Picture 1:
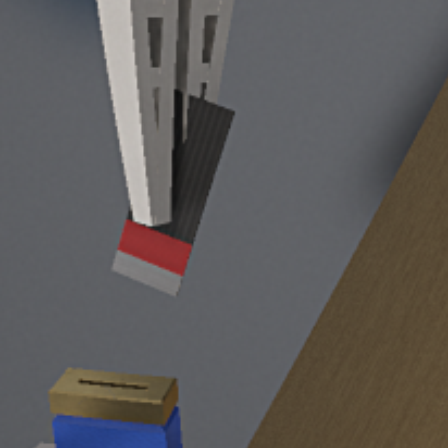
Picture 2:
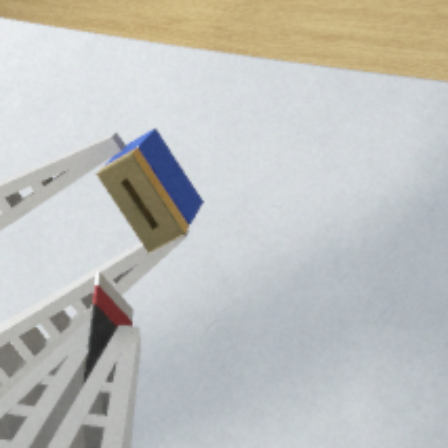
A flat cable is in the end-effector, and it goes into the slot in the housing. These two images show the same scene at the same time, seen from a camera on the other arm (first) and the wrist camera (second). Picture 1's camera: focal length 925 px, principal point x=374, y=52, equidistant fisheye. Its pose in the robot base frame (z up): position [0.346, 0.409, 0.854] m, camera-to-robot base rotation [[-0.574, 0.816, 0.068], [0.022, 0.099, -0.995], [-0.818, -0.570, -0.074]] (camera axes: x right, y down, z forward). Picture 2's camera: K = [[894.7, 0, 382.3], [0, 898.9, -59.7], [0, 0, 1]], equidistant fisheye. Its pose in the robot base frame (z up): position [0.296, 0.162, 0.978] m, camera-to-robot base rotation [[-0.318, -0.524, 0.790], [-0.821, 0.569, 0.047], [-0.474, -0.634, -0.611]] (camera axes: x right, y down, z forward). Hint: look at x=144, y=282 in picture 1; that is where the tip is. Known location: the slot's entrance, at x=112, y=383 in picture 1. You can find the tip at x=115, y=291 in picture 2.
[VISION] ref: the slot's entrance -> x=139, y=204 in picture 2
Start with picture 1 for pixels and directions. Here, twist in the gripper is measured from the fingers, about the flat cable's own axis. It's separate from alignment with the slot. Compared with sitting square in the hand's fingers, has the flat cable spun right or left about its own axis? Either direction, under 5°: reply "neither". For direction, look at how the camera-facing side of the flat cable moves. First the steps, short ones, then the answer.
Across its tip, its midline runs from x=112, y=269 to x=176, y=296
Square in the fingers, that would run from x=122, y=266 to x=167, y=299
So it's rolled about 28° right
=> Right
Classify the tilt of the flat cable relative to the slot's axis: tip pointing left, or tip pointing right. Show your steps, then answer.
Tip at x=144, y=282
30 mm back along its center line: x=192, y=123
If it were straight, that would be at x=136, y=113
The difference has a component of 54.9 px right
At about 5.92 px/mm, that's 54.9 / 5.92 = 9.3 mm
Its tail end leans asin(9.3 / 30) = 18° that way, so its tip points left
=> Left
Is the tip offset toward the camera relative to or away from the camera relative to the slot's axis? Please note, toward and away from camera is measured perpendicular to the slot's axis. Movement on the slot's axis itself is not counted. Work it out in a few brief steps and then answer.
Picture 1: tip at x=144, y=282, slot at x=112, y=383
Picture 2: tip at x=115, y=291, slot at x=139, y=204
Let g be the gap along the axis, d the offset away from picture 1's camera, and s the offset to the right in picture 1
s ≈ 7.2 mm
In picture 1 it looks 17.4 mm out along the axis: 0.9 g + 0.43 d - 0.01 s = 17.4
In picture 2 it looks 18.3 mm out along the axis: 0.44 g - 0.9 d + 0.04 s = 18.3
Solving: g = 23.5 mm, d = -8.5 mm
=> Toward
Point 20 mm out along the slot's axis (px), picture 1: x=104, y=286
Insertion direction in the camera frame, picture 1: [-0.01, 1.00, 0.10]
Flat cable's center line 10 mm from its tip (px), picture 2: x=112, y=323
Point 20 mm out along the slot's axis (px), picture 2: x=115, y=237
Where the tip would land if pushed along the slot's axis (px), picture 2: x=143, y=248
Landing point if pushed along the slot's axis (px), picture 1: x=152, y=401
